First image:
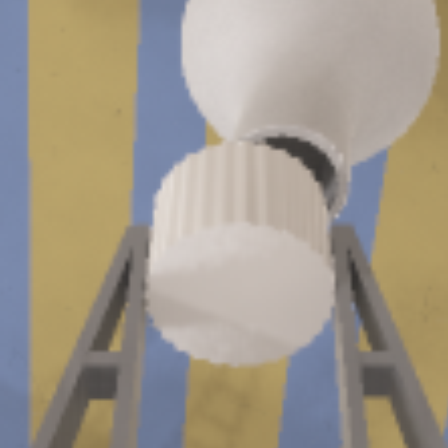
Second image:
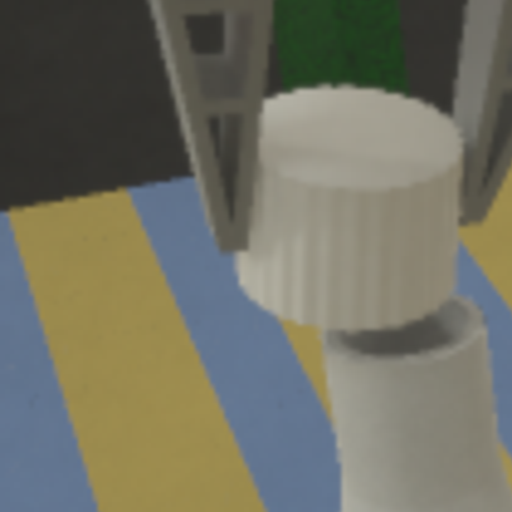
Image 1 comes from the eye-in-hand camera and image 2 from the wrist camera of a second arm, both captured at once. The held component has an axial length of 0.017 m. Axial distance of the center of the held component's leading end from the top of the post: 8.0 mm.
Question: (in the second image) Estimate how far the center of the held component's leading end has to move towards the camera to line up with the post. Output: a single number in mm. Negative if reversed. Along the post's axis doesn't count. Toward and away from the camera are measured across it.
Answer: -2

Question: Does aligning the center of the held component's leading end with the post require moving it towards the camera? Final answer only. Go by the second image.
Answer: no

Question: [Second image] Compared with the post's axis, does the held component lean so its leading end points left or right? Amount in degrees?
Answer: left, 8.8°

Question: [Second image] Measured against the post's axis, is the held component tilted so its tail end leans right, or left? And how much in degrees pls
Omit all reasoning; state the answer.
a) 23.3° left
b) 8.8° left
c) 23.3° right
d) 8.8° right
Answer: d

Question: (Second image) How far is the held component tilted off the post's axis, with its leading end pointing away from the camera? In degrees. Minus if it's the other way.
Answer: 5.4
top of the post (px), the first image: (285, 183)
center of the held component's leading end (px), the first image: (240, 211)
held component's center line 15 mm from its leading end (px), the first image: (240, 286)
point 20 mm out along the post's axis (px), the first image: (272, 259)
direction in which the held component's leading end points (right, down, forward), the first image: [-0.02, -0.50, 0.87]
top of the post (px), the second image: (402, 323)
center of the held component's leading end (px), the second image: (347, 274)
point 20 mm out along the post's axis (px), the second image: (381, 162)
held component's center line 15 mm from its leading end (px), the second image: (351, 153)
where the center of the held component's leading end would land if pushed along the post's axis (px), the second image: (357, 337)
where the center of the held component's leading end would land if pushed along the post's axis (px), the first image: (247, 183)
